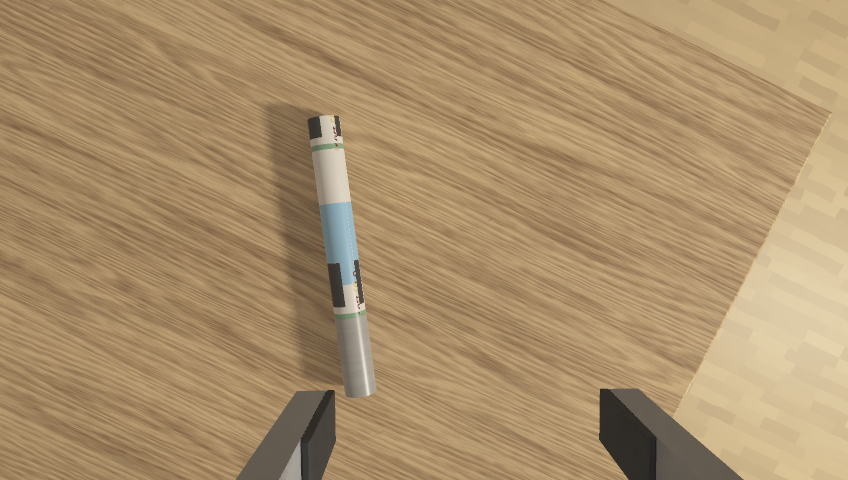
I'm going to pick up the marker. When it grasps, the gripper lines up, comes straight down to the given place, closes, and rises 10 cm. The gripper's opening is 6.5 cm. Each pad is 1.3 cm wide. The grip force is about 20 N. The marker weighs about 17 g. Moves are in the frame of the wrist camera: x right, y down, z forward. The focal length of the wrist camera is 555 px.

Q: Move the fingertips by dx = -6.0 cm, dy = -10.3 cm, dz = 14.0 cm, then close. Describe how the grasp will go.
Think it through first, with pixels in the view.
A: Open fingertips: (261, 121) and (390, 120)
Their height above the table: 0.7 cm
Way in: clear.
The fingers overlap it by 0.9 cm from their tips.
Width at the pads: 1.6 cm
Once gripped, the pads press on it head-on.
Weight: about 17 g
Center of mass: (342, 258), 6.8 cm horizontally from the middle of where it's gripped
The pads can hold that.
Answer: It's held firmly, and lifts cleanly.

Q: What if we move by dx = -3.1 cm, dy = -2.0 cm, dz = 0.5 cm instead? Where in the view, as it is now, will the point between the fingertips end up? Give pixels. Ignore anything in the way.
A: (345, 329)

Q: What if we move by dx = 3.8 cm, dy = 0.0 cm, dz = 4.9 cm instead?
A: (569, 368)

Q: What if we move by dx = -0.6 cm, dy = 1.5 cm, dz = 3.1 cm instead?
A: (438, 430)

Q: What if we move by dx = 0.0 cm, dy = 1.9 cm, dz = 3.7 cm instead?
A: (457, 436)
